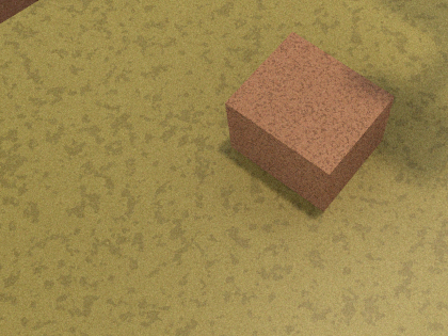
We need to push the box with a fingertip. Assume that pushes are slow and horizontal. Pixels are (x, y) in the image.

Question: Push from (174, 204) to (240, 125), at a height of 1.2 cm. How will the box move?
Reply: It slides, and turns clockwise by about 30° (seen from above).
